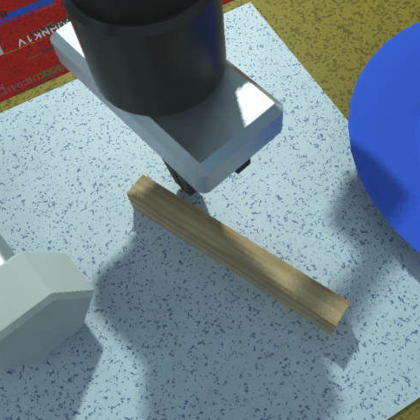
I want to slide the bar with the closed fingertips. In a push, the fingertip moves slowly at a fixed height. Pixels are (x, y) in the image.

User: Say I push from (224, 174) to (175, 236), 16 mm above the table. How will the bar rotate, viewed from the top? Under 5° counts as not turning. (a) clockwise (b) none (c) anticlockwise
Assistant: c

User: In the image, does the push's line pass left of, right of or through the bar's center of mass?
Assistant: Left of it
